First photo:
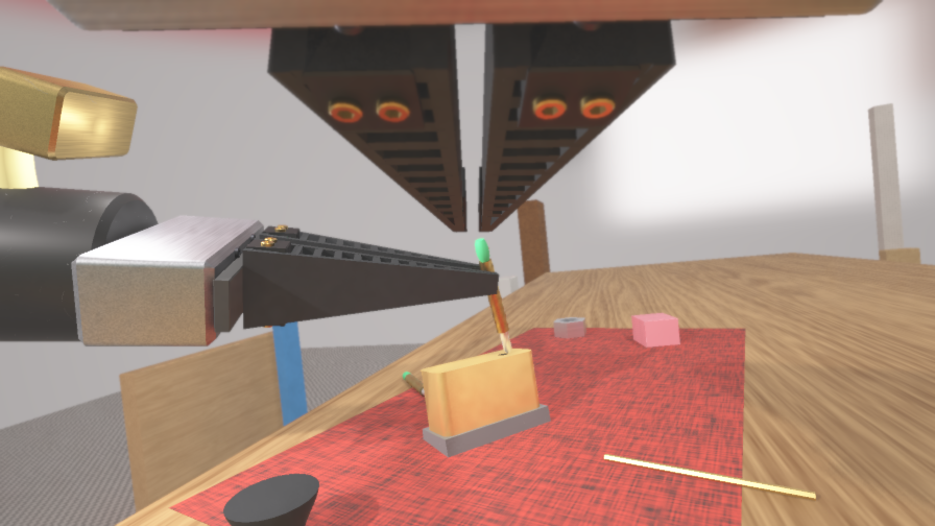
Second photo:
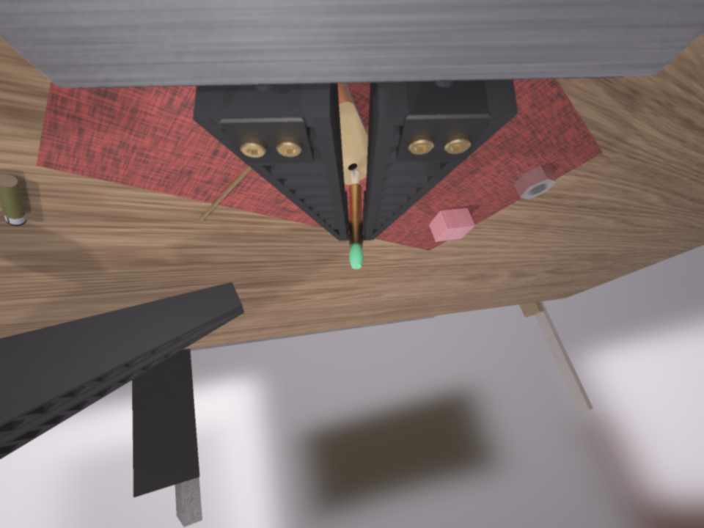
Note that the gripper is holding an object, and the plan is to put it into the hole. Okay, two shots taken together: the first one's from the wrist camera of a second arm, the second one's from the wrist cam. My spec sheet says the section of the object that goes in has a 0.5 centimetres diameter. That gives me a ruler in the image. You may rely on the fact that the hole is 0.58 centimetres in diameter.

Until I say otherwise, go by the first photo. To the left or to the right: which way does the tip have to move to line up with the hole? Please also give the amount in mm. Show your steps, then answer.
Tip at (508, 351), hole at (502, 354)
Gap along the axis ≈ 0.7 mm
Pushed straight in, it lands at (508, 353)
Its miss has a component of 6.2 px to the right
Scale that way ≈ 1.67 px/mm
Offset = 6.2 / 1.67 = 3.7 mm
Answer: left, 3.7 mm
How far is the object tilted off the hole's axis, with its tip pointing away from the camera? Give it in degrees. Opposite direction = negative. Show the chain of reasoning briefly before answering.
If it were straight, the object would be seen about 81° from end-on
It's seen about 61° from end-on
Its rear end leans 81 - 61 = 20° nearer to the camera, so its tip points further from the camera
Answer: 20
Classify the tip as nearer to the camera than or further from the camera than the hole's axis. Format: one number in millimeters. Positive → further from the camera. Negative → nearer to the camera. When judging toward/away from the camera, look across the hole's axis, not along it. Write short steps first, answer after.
The first photo: tip at (508, 351), hole at (502, 354)
The second photo: tip at (355, 171), hole at (352, 166)
Let g be the gap along the axis, d the offset away from the first photo's camera, and s the offset to the right in the first photo
s ≈ 3.7 mm
In the first photo it looks 1.0 mm out along the axis: 0.99 g + 0.15 d = 1.0
In the second photo it looks 0.3 mm across the axis (right is positive): 0.87 d - 0.49 s = 0.3
Solving: g = 0.6 mm, d = 2.4 mm
Answer: 2.4
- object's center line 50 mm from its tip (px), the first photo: (489, 276)
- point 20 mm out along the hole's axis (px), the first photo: (497, 321)
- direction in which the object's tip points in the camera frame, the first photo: [0.25, 0.92, 0.30]
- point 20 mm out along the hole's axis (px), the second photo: (363, 192)
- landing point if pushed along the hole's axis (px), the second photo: (354, 170)
